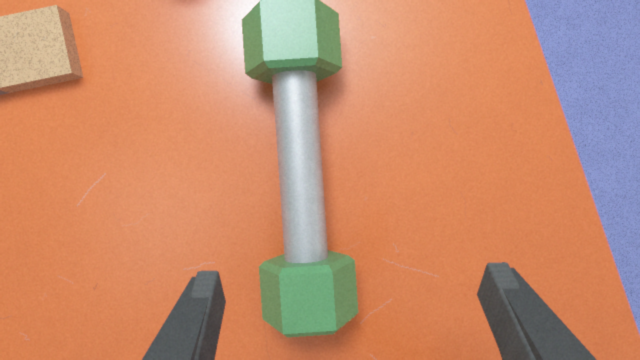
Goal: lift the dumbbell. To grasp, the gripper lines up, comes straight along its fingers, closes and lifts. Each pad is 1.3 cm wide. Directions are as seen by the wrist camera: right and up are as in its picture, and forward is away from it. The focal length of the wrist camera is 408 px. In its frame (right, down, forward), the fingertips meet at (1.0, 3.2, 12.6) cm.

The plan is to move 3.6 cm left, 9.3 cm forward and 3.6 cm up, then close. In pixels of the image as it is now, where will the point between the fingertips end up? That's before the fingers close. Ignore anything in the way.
(270, 171)

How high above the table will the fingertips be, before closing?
2.7 cm

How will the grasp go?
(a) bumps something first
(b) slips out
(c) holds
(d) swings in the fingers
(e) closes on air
c

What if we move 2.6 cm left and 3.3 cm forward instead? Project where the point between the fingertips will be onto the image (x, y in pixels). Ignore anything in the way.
(279, 261)

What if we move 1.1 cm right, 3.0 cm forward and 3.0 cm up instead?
(375, 183)
